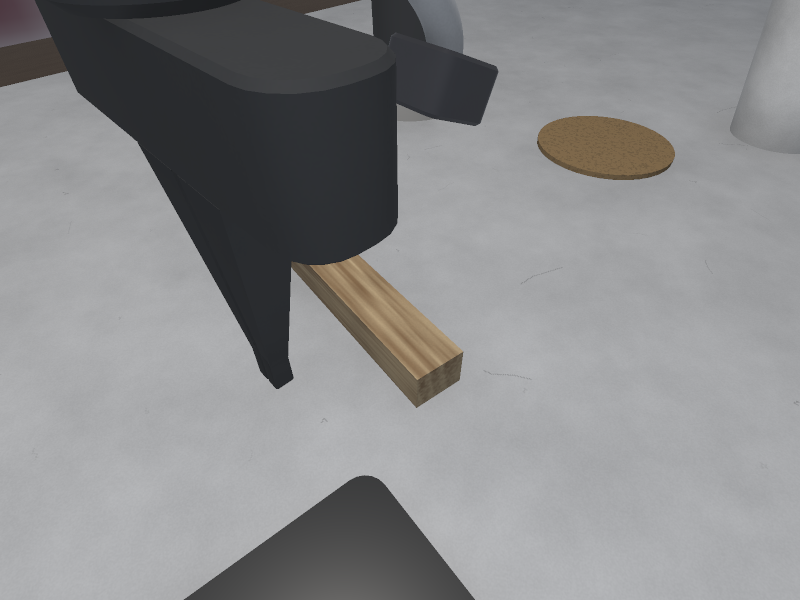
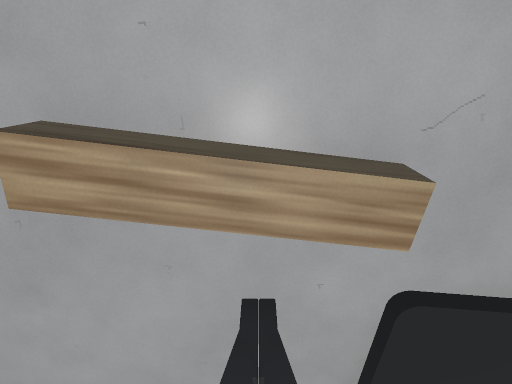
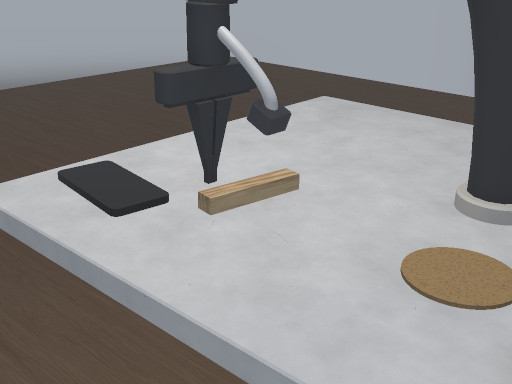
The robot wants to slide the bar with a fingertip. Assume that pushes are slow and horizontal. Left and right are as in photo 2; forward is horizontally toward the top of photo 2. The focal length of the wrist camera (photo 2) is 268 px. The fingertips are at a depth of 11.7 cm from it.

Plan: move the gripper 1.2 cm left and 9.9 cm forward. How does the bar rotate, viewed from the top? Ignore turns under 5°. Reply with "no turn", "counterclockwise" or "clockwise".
counterclockwise

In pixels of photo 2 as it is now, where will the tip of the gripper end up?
(219, 52)

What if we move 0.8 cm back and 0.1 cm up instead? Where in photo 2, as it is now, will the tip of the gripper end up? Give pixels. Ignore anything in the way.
(258, 320)

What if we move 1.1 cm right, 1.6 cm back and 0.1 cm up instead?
(281, 334)

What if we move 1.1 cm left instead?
(233, 305)
